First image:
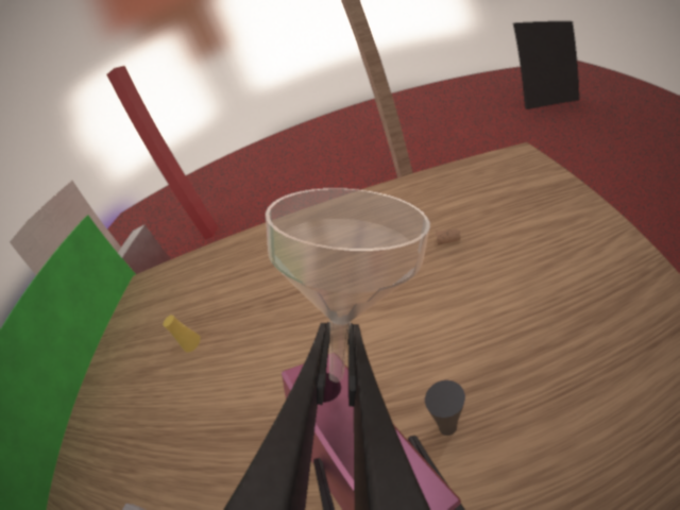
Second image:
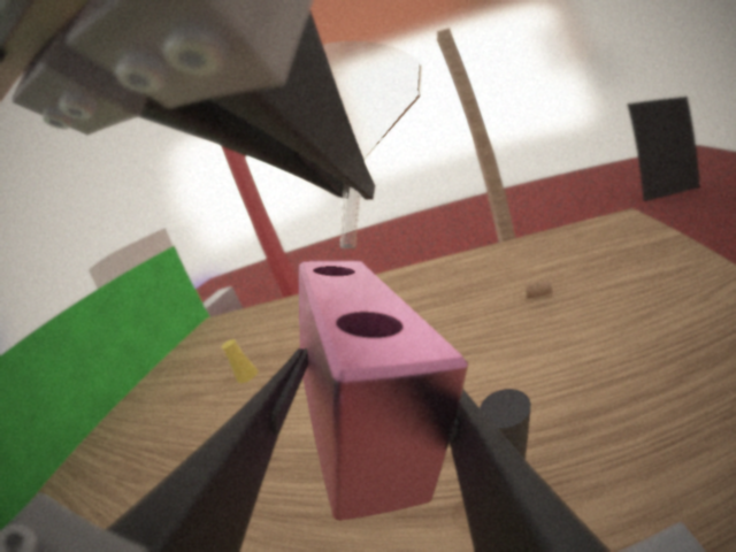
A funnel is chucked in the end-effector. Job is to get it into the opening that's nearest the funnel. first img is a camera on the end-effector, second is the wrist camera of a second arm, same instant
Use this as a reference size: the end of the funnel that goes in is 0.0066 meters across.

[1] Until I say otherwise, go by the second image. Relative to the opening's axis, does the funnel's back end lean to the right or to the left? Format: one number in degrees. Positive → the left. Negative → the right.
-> -1
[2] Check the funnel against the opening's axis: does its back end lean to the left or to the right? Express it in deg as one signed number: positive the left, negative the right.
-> -1
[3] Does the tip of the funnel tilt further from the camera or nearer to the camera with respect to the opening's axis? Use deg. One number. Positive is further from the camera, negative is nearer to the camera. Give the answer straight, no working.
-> 0
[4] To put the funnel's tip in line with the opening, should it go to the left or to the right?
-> Left
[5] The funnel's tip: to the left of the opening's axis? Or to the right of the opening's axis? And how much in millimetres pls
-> Right, 4.6 mm
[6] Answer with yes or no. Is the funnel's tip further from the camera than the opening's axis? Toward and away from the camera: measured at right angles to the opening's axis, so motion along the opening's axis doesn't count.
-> No
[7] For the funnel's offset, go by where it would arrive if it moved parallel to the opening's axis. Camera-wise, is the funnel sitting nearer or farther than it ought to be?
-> nearer
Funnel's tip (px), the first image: (336, 376)
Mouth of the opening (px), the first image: (321, 386)
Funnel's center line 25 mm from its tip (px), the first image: (339, 328)
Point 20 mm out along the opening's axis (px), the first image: (321, 354)
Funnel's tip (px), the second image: (347, 247)
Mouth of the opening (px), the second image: (333, 270)
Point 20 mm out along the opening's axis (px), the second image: (336, 215)
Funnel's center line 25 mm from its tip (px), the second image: (353, 174)
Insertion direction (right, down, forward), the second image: [-0.06, 0.96, 0.26]
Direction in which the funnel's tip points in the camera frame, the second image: [-0.08, 0.96, 0.26]
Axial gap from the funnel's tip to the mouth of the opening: 9.6 mm
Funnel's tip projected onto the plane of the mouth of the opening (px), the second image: (346, 273)
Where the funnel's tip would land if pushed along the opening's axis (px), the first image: (335, 390)
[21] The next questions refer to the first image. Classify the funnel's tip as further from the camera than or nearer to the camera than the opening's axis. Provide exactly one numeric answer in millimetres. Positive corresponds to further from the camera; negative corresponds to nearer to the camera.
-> -1.9
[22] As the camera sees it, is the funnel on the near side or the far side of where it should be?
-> the near side
